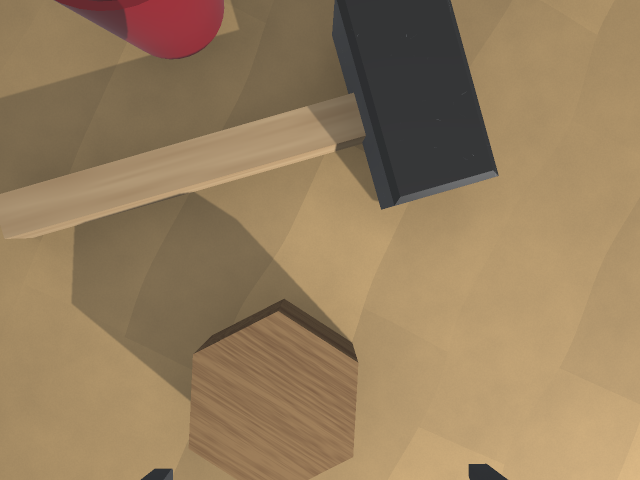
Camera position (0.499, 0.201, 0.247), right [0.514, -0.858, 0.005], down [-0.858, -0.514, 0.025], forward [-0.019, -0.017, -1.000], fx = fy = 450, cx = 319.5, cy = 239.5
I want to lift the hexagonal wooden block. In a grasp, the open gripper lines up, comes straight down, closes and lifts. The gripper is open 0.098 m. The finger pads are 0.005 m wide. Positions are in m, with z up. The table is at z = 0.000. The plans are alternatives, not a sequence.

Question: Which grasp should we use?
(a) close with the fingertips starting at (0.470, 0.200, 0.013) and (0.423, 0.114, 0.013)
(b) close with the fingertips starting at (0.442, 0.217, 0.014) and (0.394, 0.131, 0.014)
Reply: (b)

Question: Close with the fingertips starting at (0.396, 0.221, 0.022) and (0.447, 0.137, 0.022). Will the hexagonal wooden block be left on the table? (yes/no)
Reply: no

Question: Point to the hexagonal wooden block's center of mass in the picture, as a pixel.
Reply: (276, 391)

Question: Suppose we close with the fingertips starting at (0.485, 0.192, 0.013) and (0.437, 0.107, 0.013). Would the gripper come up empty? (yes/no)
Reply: yes

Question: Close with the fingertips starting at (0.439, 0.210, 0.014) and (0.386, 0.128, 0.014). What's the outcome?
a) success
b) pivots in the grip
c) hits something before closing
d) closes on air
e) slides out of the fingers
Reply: a

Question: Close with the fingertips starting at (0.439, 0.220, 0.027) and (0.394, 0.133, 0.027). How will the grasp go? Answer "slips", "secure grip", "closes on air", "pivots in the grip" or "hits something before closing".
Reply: secure grip

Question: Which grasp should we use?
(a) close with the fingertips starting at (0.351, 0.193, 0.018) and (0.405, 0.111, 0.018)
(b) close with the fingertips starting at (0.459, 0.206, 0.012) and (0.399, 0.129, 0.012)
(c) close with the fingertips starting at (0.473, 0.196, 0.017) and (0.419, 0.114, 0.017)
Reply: (b)

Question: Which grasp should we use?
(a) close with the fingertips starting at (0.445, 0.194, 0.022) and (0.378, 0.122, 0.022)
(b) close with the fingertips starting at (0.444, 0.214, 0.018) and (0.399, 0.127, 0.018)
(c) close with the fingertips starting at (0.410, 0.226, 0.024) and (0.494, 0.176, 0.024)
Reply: (b)
